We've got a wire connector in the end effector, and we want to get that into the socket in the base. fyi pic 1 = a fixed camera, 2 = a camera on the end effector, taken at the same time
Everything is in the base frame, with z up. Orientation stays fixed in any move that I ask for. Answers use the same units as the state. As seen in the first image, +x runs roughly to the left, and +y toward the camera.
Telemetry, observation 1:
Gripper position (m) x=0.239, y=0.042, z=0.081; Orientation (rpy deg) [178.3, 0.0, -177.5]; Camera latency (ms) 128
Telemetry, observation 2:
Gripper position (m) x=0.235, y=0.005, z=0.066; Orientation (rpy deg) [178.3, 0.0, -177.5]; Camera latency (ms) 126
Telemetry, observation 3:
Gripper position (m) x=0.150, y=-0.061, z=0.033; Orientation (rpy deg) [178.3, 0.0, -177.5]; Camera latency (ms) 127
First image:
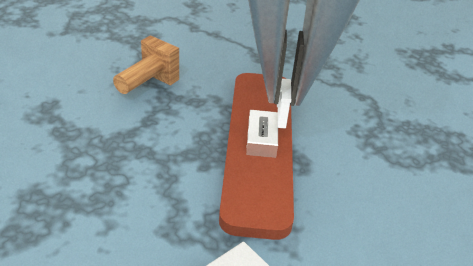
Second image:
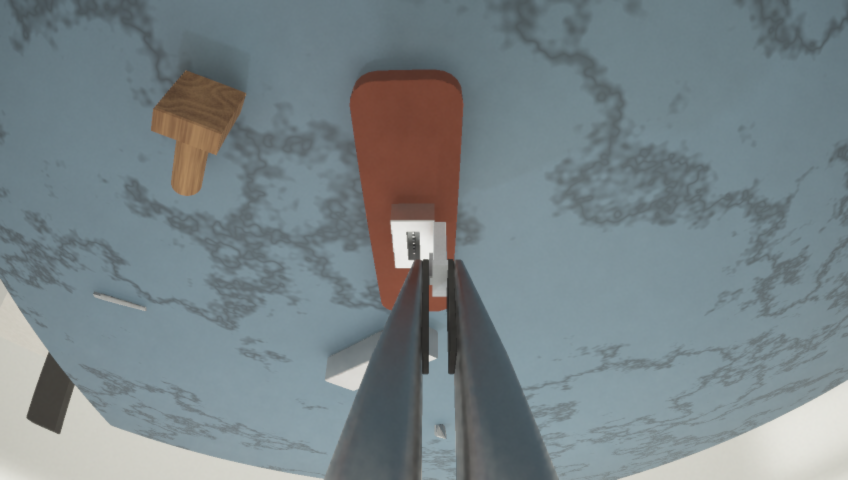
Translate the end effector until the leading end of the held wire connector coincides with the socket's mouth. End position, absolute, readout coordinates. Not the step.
x=0.159, y=-0.054, z=0.032
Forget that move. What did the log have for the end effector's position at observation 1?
x=0.239, y=0.042, z=0.081
